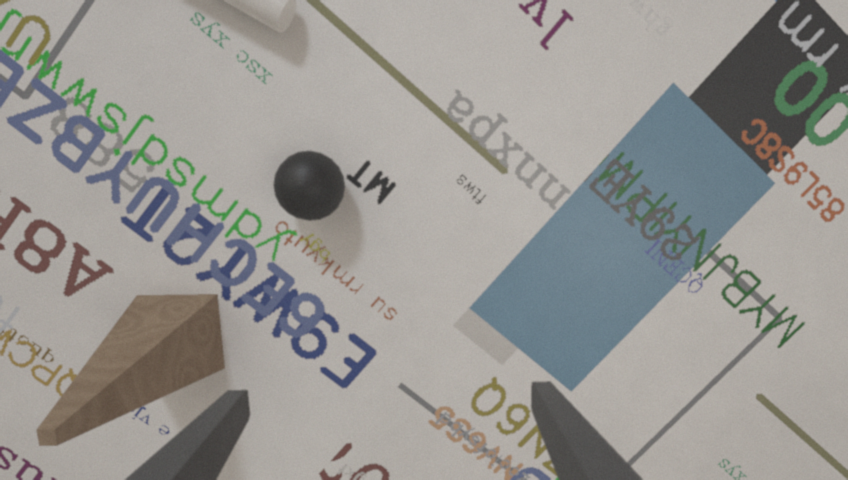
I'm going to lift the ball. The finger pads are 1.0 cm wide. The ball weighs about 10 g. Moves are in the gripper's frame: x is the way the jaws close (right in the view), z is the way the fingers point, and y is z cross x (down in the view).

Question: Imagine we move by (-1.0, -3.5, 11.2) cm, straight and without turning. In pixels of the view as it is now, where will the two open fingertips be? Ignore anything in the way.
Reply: (298, 231) and (463, 227)

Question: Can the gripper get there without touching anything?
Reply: No.

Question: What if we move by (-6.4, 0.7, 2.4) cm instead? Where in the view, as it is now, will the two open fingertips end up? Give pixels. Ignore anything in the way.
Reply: (96, 389) and (339, 382)

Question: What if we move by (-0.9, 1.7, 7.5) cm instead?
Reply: (289, 351) and (473, 346)

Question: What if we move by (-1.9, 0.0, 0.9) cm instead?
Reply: (201, 389) and (467, 382)

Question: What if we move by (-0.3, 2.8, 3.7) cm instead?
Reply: (280, 418) and (500, 412)

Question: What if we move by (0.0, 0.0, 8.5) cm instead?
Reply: (310, 310) and (489, 305)

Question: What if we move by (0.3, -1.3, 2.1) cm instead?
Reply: (276, 336) and (527, 329)
